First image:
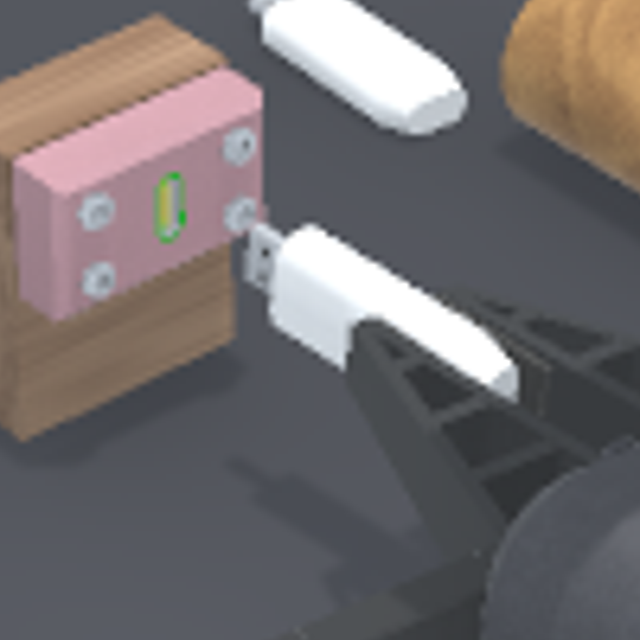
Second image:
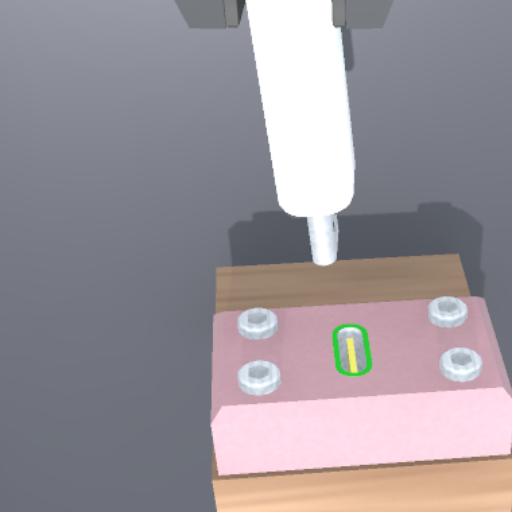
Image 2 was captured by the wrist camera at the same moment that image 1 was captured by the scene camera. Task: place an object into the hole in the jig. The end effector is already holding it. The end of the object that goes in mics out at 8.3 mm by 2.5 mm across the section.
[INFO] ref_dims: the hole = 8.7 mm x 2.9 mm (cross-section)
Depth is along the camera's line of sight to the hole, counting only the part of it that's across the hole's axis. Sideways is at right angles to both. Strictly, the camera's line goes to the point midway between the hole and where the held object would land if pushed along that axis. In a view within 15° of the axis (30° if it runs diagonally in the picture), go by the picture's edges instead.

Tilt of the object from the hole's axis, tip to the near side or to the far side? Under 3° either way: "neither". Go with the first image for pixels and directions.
near side
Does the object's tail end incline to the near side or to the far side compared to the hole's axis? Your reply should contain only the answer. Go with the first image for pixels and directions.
far side
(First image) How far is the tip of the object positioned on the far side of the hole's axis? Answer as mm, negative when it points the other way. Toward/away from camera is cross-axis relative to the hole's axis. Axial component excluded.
2.1
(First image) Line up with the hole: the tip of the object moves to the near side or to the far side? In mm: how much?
near side, 2.1 mm
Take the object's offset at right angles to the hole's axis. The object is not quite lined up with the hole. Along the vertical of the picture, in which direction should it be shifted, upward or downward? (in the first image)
Downward
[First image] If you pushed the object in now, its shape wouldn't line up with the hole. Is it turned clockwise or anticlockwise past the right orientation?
It's turned clockwise past it.
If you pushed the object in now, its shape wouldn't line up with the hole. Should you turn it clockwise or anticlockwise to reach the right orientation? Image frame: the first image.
Turn it anticlockwise.
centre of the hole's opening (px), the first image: (170, 207)
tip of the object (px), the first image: (253, 250)
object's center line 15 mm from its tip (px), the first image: (339, 304)
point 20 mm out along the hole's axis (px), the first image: (272, 276)
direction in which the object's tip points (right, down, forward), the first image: [-0.64, -0.45, 0.62]
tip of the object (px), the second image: (326, 247)
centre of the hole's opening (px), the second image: (351, 349)
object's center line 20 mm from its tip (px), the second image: (301, 58)
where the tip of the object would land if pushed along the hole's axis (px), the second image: (330, 347)
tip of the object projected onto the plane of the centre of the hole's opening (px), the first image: (185, 204)
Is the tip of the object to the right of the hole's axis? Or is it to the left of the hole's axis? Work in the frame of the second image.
left
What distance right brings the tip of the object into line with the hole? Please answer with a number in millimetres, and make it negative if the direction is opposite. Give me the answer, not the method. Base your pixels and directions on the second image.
2.4
